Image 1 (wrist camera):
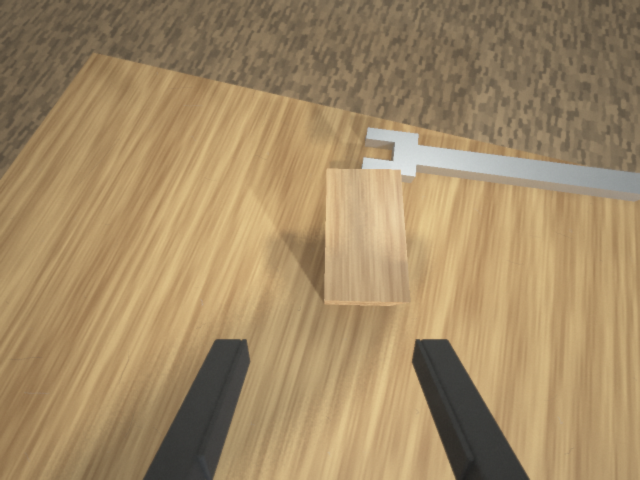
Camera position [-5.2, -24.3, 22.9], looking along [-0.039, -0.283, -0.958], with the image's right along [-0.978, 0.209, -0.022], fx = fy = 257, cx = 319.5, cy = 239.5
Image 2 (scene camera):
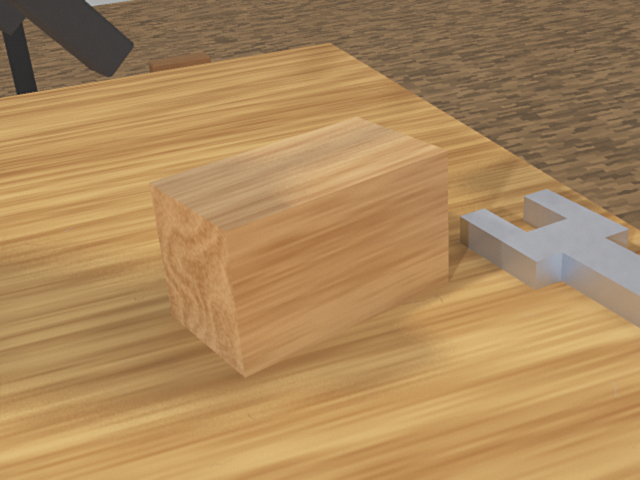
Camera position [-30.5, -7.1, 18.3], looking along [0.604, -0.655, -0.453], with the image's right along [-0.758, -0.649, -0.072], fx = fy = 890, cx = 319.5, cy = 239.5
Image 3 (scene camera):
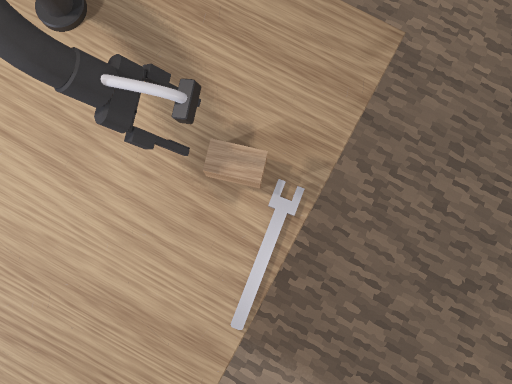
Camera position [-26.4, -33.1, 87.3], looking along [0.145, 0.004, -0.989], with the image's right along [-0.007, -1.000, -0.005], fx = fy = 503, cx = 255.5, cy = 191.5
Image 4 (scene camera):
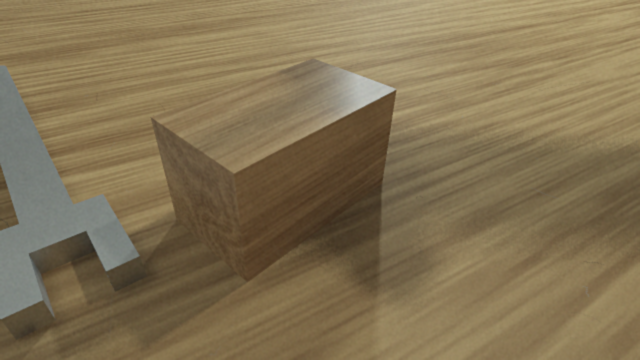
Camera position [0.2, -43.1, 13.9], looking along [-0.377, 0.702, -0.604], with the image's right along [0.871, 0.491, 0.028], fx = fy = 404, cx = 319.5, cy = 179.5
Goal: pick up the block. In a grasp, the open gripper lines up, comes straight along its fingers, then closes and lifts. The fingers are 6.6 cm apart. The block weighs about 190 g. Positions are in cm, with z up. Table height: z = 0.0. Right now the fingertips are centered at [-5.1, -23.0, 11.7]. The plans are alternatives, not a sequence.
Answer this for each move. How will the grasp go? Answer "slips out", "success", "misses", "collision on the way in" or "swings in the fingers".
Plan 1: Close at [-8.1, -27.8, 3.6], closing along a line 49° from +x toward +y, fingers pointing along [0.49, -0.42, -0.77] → collision on the way in
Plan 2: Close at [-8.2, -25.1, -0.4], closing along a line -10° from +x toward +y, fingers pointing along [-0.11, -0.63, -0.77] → collision on the way in
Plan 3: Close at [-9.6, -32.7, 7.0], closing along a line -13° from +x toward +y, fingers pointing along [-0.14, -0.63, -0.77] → misses
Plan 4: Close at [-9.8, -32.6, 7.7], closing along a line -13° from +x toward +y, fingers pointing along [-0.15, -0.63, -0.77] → misses
